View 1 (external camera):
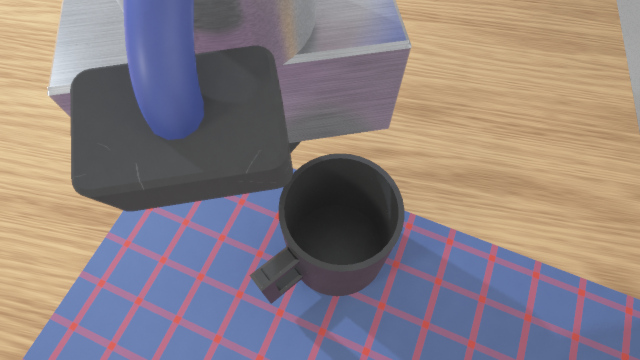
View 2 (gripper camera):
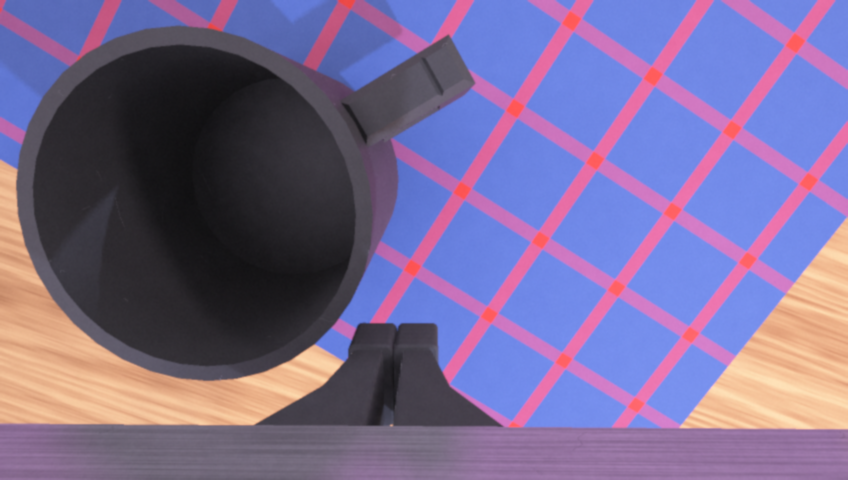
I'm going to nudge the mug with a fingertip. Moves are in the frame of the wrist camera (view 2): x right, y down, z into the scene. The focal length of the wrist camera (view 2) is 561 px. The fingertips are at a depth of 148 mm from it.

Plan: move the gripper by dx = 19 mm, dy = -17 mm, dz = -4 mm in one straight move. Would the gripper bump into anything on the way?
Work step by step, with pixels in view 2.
Path of the gripper's tip: [397, 359] to [469, 297]
Height above the table: 58 mm to 58 mm
Nothing is in the way.
Answer: No

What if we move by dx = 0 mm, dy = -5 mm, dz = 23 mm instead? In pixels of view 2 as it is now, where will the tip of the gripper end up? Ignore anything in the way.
[401, 325]

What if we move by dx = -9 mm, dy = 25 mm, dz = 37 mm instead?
[376, 412]

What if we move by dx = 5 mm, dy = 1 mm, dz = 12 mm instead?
[416, 354]
